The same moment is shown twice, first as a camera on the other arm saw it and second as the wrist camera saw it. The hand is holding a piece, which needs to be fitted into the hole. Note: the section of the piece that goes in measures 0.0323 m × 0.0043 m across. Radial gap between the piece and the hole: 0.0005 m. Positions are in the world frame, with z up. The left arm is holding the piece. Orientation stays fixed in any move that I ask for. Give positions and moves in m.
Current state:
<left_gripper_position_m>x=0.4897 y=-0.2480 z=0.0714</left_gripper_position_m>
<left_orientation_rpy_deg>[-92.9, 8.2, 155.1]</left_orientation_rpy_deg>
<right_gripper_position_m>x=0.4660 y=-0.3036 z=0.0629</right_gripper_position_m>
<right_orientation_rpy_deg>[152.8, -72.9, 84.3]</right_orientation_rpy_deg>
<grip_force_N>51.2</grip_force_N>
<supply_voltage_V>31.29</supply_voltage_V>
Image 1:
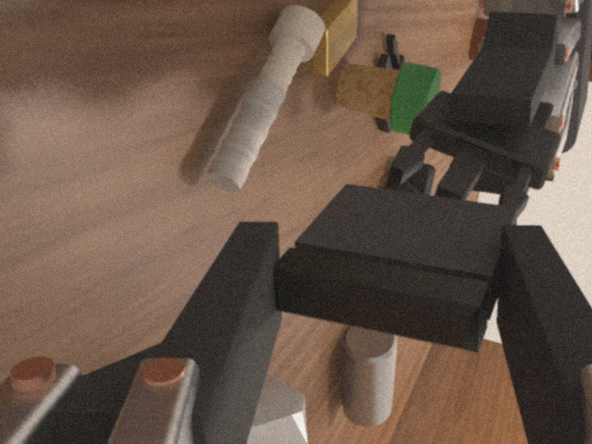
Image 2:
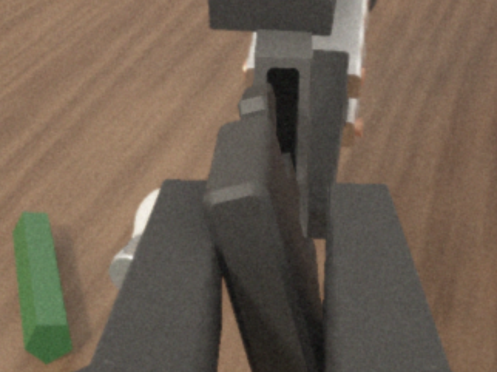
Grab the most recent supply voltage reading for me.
31.29 V
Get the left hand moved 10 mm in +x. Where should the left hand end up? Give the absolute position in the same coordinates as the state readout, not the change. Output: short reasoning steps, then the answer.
Now at x=0.4897 y=-0.2480 z=0.0714
Move by x=0.0100 y=0.0000 z=0.0000
x: 0.4897 + 0.0100 = 0.4997
y: -0.2480 + 0.0000 = -0.2480
z: 0.0714 + 0.0000 = 0.0714
=> x=0.4997 y=-0.2480 z=0.0714
